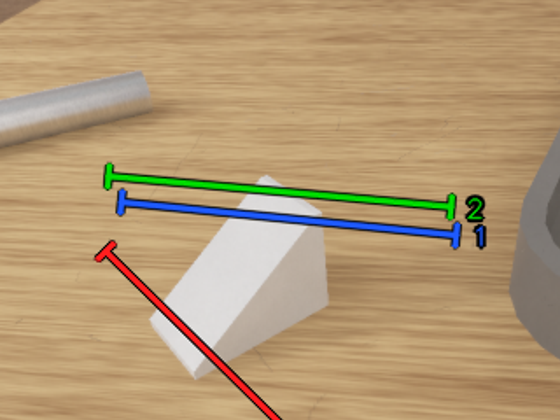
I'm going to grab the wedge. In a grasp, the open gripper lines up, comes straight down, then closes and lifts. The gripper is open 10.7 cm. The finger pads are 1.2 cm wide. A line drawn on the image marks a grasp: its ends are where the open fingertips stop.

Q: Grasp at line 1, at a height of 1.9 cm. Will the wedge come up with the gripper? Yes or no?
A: No
